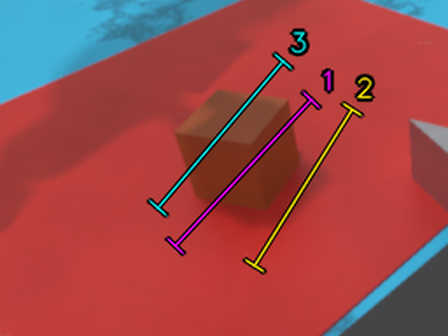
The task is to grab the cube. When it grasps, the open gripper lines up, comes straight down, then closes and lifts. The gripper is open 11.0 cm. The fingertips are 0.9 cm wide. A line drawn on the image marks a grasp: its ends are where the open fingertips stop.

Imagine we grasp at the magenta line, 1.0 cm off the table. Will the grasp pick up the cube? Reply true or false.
true
